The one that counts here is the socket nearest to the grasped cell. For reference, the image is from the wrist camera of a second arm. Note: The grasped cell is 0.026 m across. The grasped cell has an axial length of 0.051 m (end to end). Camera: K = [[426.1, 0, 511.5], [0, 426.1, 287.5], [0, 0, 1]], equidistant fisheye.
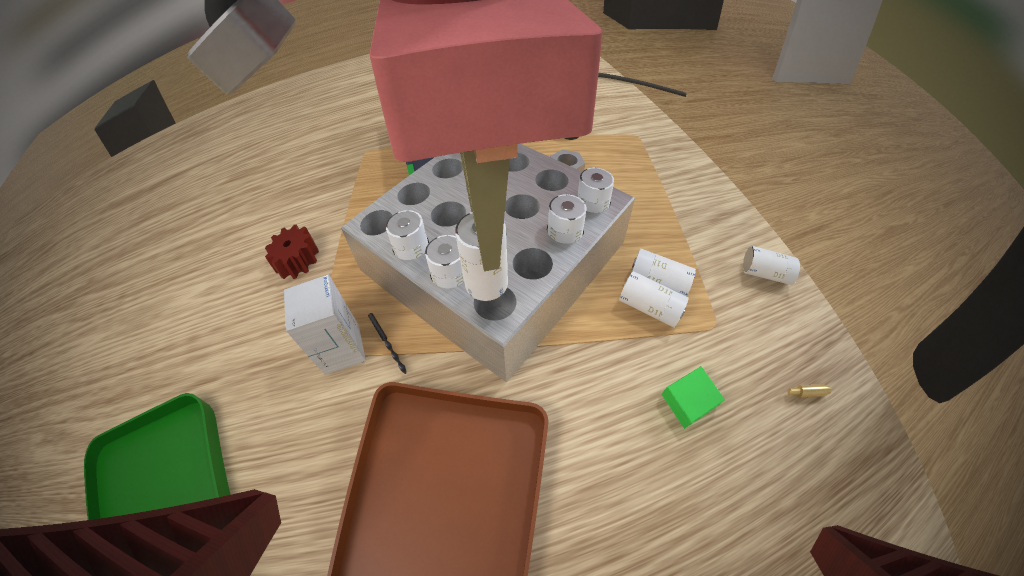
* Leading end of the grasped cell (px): [486, 282]
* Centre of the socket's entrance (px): [495, 302]
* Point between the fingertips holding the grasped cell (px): [485, 245]
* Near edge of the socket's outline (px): [497, 320]
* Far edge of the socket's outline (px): [493, 284]
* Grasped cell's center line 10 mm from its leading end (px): [485, 273]
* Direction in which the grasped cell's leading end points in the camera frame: [0.01, 0.54, 0.84]
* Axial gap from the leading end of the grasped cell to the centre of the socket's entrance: 19.6 mm
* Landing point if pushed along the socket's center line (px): [488, 300]
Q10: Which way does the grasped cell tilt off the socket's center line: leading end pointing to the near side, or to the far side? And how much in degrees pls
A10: 2° to the far side
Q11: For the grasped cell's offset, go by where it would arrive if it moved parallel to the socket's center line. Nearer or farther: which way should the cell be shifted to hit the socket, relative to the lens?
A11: Nearer
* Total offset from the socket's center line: 4.3 mm
